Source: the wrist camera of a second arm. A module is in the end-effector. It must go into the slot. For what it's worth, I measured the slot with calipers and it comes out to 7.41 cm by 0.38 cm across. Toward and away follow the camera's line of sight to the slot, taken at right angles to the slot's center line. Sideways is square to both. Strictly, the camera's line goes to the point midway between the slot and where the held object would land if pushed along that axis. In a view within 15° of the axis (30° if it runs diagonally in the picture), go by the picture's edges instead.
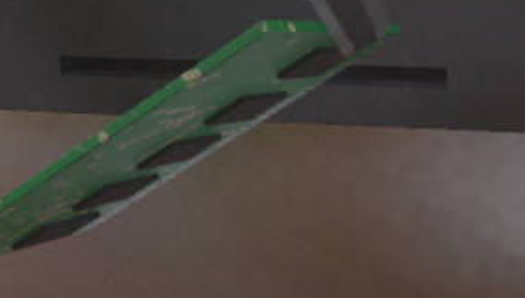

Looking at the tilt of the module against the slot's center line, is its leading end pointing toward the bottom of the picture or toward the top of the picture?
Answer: Down

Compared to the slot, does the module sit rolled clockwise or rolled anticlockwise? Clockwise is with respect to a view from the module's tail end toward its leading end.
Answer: Anticlockwise

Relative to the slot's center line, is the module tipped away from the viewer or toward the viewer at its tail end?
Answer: Away

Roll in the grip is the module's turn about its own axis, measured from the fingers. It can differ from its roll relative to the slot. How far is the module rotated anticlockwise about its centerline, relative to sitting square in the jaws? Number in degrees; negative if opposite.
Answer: 3
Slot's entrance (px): (245, 72)
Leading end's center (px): (232, 134)
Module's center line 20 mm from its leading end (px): (162, 146)
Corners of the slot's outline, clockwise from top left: (58, 55), (446, 67), (446, 89), (60, 75)
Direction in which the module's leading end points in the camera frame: [0.34, -0.04, 0.94]
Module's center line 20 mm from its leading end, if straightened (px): (181, 168)
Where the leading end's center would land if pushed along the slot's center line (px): (253, 120)
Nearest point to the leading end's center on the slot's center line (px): (223, 83)
